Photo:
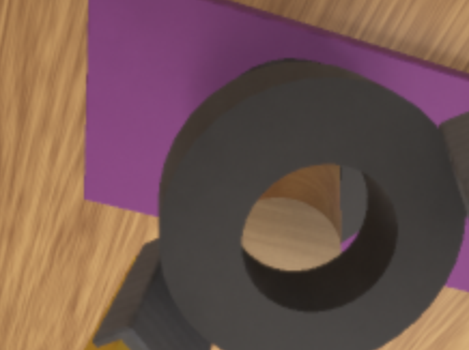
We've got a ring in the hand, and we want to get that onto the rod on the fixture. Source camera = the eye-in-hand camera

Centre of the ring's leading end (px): (300, 207)
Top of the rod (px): (281, 251)
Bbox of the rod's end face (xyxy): [221, 198, 340, 298]
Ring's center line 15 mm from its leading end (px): (321, 242)
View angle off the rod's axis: 33.0°
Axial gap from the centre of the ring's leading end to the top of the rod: 7 mm
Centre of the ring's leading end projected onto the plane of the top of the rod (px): (302, 189)
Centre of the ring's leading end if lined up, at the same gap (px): (278, 271)
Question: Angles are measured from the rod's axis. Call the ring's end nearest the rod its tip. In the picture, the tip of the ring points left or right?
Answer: left
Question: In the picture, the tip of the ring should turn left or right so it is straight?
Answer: right
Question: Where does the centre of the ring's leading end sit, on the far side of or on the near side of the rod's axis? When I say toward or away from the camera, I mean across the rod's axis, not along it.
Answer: Near side
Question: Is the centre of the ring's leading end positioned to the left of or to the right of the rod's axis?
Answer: Right
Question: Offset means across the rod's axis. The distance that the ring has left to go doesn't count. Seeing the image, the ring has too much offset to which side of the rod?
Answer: The right
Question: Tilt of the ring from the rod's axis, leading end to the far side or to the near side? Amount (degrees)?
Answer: Far side, 9.0°
